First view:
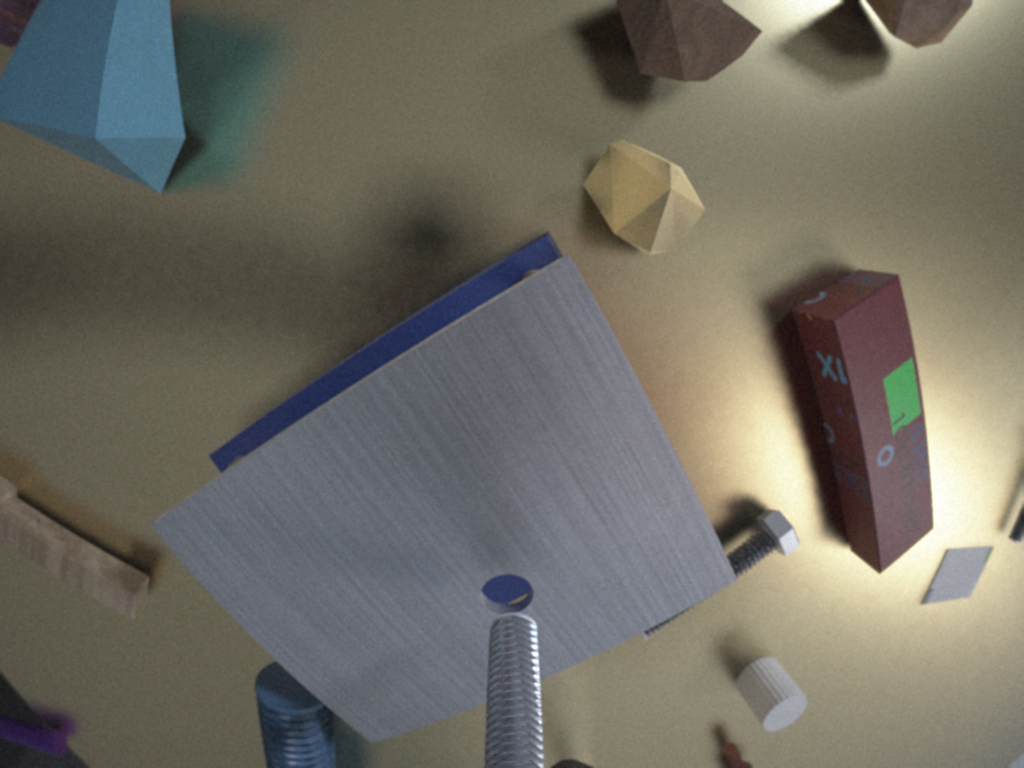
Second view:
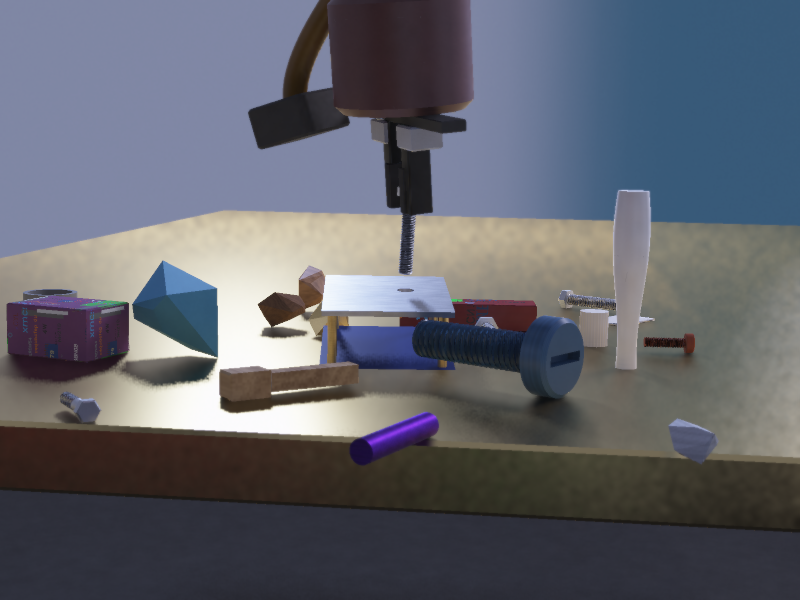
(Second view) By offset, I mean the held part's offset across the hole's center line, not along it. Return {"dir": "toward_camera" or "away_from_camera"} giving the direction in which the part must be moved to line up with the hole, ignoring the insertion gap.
{"dir": "toward_camera"}

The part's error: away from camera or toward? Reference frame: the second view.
Away from the camera.

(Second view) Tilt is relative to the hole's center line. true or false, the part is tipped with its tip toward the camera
false

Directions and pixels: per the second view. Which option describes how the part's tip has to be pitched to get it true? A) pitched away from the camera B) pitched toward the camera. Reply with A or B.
B

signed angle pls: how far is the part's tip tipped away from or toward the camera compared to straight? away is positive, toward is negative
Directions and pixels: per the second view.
+5°

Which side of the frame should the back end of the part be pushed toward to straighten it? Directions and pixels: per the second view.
Left

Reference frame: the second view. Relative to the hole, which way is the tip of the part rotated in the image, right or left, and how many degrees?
Left, 2 degrees
